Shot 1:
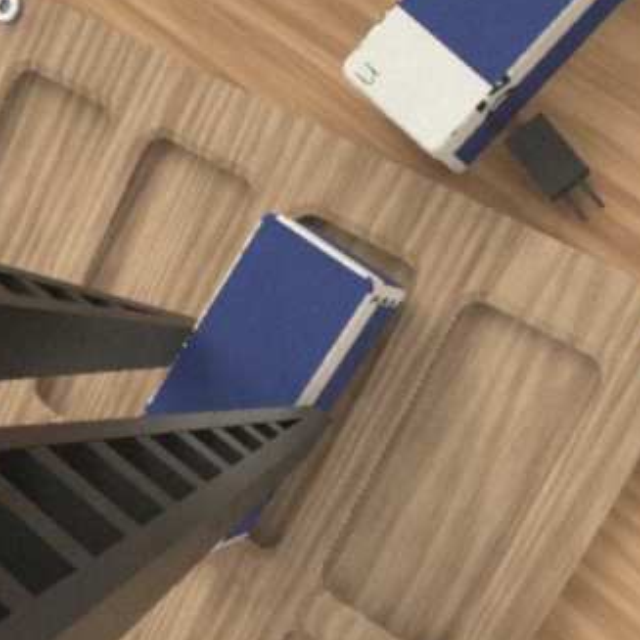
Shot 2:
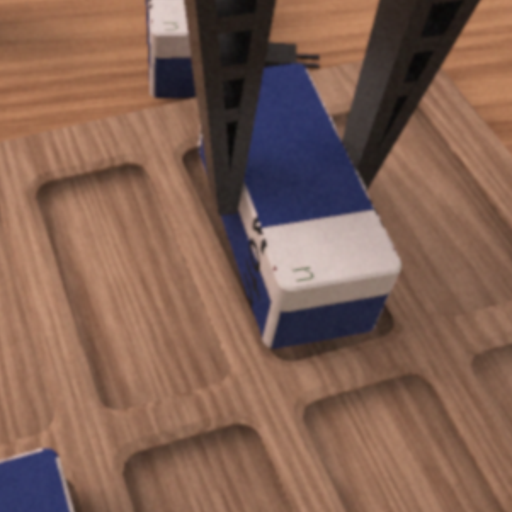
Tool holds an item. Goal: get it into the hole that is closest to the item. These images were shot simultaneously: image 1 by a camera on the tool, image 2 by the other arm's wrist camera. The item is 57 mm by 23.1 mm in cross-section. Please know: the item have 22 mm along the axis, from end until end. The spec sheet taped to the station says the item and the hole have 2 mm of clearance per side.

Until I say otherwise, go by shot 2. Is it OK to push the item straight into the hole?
No. Twist the item 6° counterclockwise, as seen from its tail end. Then slide it straight in.

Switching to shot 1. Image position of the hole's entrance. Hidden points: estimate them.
(285, 382)

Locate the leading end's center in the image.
(275, 384)

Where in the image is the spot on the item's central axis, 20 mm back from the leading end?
(234, 387)

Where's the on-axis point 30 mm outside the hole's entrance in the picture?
(221, 387)

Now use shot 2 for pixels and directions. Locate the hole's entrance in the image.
(280, 230)

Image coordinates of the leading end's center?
(278, 230)

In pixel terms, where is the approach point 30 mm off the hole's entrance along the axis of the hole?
(302, 135)

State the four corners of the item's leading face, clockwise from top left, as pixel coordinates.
(198, 146), (288, 132), (374, 330), (267, 349)

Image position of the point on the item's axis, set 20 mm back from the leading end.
(292, 169)

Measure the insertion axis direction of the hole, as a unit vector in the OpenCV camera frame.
[0.02, 0.60, 0.80]

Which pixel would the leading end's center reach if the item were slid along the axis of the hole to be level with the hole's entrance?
(277, 234)

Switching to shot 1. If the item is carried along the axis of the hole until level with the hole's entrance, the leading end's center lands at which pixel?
(278, 384)
